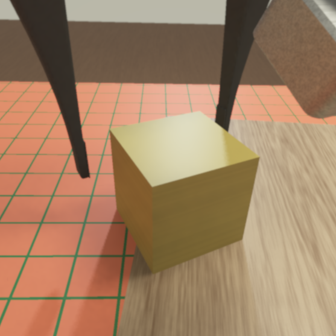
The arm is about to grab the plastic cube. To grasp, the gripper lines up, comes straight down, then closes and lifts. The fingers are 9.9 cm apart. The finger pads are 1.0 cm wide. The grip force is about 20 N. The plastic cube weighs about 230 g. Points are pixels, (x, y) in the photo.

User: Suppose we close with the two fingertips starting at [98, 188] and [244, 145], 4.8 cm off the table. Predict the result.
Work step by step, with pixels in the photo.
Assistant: Way in: clear.
The fingers overlap it by 1.5 cm from their tips.
Width at the pads: 6.3 cm
Once gripped, the pads press on it head-on.
Weight: about 230 g
Center of mass: [178, 186], 0.1 cm horizontally from the middle of where it's gripped
The pads can hold that.
Answer: It's held firmly, and lifts cleanly.
